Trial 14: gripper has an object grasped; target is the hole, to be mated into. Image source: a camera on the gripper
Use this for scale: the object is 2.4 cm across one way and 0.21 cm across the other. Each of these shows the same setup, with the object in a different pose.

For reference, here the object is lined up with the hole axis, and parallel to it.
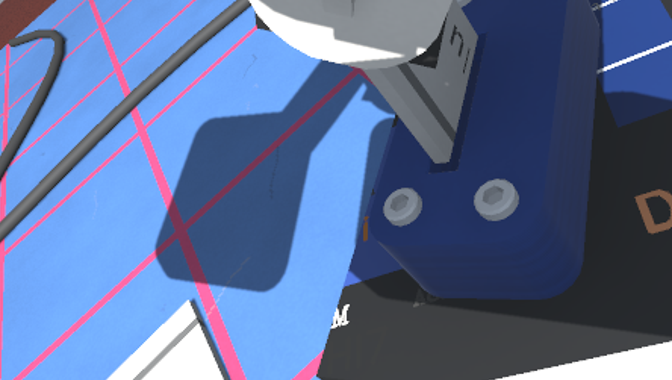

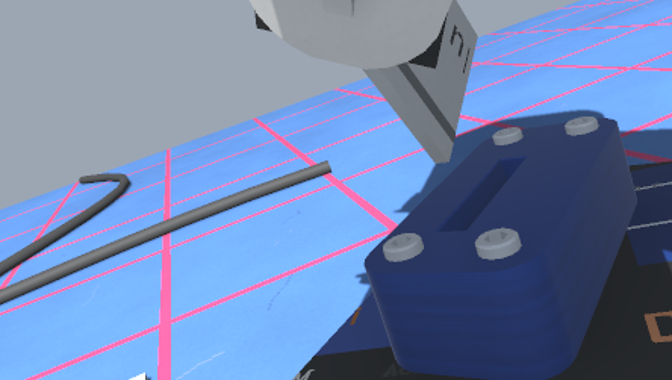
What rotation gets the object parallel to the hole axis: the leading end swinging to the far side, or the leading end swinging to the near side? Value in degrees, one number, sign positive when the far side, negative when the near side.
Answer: -30
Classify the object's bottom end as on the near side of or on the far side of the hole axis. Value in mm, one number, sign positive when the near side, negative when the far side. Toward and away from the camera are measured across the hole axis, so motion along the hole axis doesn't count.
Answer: 0.1
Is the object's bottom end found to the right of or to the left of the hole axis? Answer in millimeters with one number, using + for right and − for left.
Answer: 0.1
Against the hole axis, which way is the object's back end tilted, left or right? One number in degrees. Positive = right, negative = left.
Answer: -13
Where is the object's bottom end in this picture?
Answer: [458, 96]
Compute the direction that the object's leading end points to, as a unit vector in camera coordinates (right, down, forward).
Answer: [0.55, 0.63, 0.55]
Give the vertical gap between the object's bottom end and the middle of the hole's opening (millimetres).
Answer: 14.7

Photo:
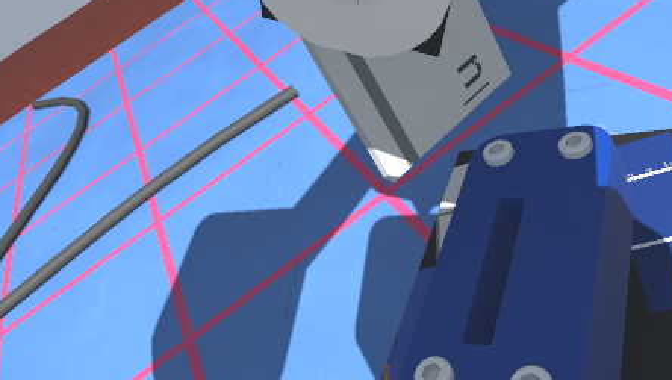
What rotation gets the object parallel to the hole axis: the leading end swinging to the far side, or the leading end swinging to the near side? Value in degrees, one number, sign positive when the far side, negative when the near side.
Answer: 4
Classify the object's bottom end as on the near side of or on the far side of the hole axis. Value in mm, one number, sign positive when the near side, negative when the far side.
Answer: -6.2
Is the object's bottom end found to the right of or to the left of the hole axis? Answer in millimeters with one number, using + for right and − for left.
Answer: 3.6
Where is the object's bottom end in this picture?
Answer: [450, 126]
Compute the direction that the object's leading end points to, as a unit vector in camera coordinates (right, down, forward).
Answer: [0.48, 0.78, 0.41]
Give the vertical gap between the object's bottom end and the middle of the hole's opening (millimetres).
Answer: 21.0
